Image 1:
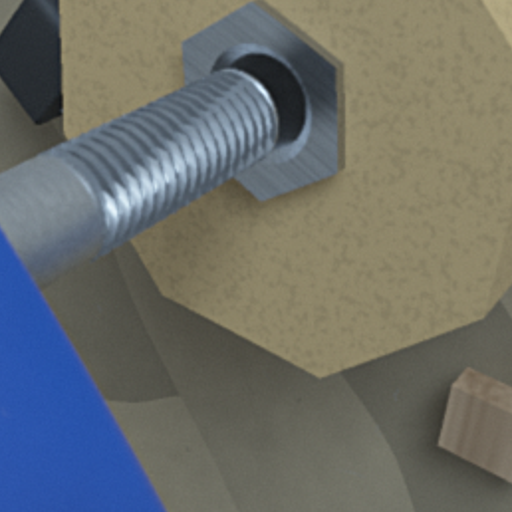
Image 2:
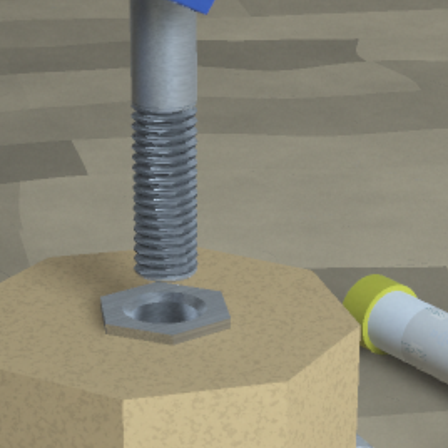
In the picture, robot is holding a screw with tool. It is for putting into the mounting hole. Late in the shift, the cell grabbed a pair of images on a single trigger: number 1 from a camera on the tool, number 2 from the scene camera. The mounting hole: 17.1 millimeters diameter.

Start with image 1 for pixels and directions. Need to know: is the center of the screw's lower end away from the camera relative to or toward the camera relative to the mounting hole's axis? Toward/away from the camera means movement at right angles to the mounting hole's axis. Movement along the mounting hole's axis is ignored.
toward
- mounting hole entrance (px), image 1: [258, 104]
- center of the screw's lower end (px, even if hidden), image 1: [238, 115]
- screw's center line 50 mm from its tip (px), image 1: [21, 231]
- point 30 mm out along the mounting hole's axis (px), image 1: [151, 160]
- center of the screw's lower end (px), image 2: [166, 271]
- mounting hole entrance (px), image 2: [164, 307]
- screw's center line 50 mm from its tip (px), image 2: [163, 72]
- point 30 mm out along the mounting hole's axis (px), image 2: [163, 193]
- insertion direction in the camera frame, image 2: [-0.02, 0.91, 0.41]
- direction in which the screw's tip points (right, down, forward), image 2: [-0.02, 0.91, 0.41]
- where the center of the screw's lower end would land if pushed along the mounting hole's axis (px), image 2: [166, 313]
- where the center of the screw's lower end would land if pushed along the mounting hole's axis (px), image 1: [274, 96]

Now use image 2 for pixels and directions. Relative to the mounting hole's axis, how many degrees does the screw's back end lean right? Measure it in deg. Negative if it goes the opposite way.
0

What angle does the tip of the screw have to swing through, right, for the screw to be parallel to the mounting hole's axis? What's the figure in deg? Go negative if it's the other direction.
0

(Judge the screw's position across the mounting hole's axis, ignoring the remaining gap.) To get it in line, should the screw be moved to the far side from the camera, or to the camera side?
To the far side from the camera, 4.0 mm.

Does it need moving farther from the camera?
Yes.
